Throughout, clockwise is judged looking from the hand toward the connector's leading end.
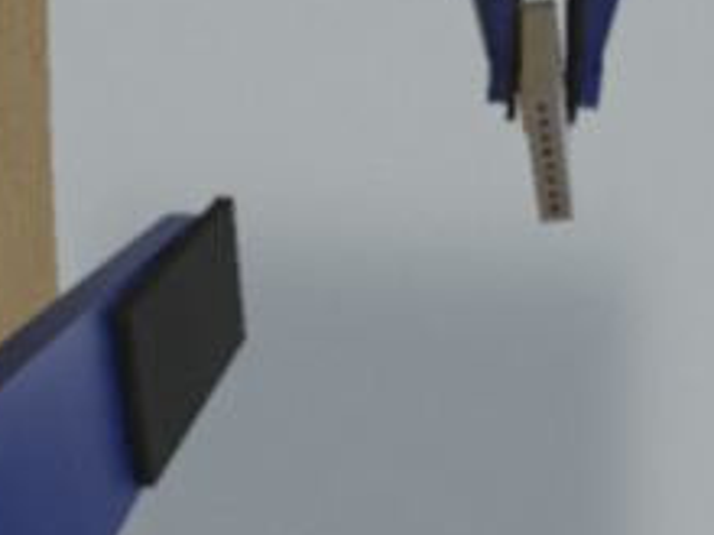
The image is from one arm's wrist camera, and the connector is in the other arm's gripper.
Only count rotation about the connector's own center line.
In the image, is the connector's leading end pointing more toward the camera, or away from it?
Toward
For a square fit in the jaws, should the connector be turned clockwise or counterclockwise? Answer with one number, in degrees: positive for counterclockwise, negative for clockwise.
11
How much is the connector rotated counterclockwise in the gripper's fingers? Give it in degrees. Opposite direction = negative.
-11
